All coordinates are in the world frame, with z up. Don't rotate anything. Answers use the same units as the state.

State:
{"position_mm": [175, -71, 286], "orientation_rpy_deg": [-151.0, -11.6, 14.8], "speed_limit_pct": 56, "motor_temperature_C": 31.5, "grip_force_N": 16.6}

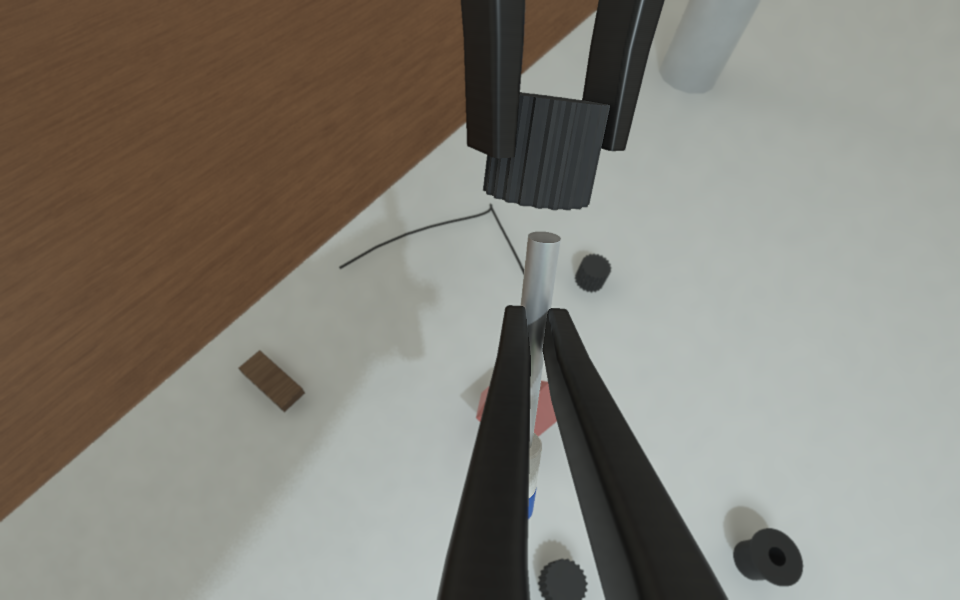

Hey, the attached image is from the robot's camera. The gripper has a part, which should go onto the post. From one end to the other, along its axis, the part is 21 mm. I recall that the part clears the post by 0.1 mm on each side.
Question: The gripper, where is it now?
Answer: [175, -71, 286]
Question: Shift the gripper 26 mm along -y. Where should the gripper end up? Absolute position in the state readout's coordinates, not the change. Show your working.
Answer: Now at [175, -71, 286]
Move by [0, -26, 0]
x: 175 + 0 = 175
y: -71 - 26 = -97
z: 286 + 0 = 286
Answer: [175, -97, 286]
